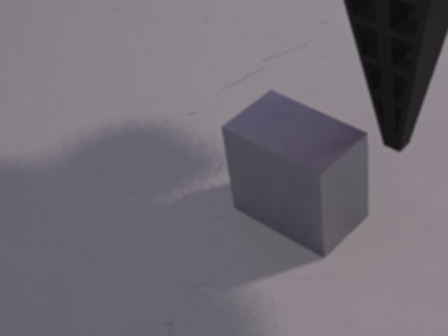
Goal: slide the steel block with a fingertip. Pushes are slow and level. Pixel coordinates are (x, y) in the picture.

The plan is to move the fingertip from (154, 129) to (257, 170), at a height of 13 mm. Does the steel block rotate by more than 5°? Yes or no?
No
